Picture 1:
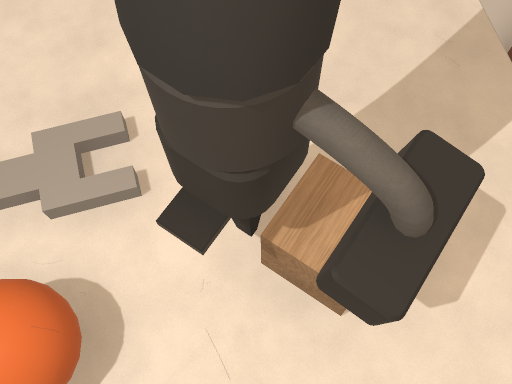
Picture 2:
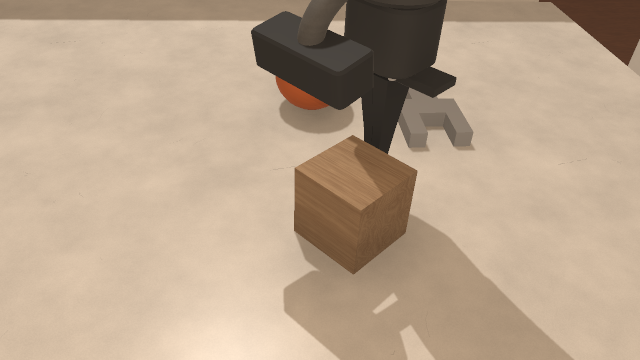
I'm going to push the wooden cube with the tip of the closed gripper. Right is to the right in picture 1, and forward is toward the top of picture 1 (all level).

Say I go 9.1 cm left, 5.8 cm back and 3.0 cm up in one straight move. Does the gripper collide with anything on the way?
Yes
